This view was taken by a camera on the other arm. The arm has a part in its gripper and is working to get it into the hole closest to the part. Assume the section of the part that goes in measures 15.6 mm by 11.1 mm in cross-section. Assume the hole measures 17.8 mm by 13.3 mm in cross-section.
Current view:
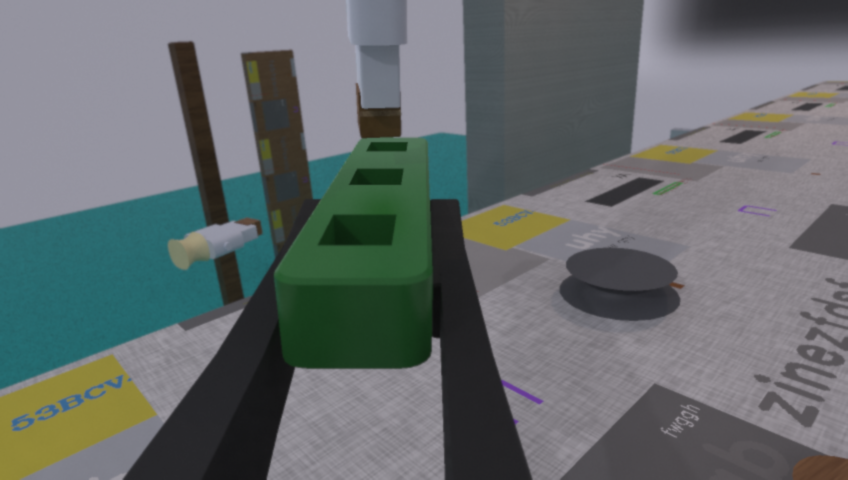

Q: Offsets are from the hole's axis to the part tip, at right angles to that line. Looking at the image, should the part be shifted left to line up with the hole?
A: Yes

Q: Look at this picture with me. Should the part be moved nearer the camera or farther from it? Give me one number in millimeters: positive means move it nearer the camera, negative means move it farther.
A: +12.3 mm

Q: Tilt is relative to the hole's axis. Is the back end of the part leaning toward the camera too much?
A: Yes

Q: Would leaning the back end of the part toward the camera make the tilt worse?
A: Yes
